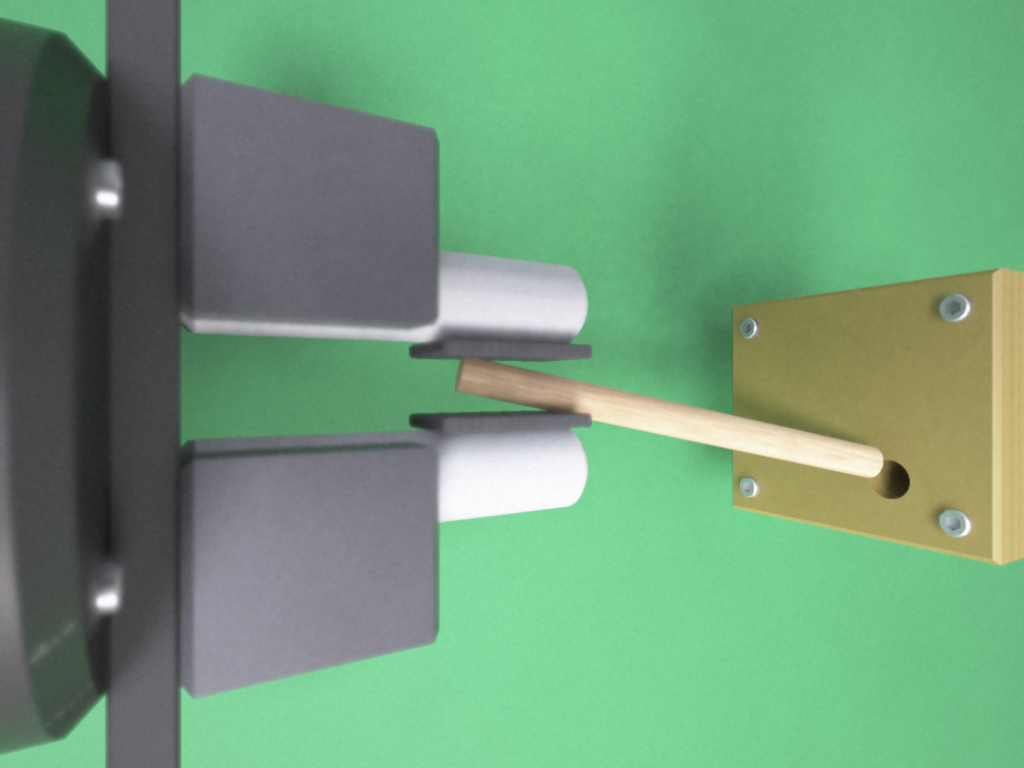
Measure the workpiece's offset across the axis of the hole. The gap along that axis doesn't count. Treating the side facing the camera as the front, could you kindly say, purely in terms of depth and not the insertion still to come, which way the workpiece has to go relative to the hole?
Toward the front

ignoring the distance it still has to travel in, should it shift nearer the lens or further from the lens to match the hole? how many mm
nearer the lens, 1.1 mm

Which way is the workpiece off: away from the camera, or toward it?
away

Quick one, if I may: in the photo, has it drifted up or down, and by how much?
Up, 3.4 mm

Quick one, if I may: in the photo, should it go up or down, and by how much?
Down, 3.4 mm

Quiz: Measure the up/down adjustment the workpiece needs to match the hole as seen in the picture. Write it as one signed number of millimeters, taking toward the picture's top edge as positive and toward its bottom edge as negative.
-3.4 mm

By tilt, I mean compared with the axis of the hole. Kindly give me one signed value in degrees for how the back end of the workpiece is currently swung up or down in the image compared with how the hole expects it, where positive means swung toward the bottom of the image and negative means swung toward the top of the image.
-16°

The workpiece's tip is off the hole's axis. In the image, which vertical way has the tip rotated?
Down

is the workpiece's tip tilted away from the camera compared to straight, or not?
no
